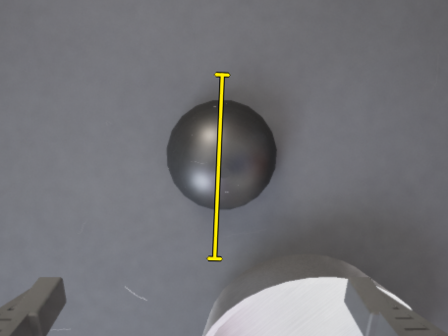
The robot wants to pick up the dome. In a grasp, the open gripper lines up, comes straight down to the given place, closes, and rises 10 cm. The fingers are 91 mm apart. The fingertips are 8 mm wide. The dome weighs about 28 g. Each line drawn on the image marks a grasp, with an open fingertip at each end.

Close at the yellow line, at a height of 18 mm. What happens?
It slips out of the fingers as they lift.
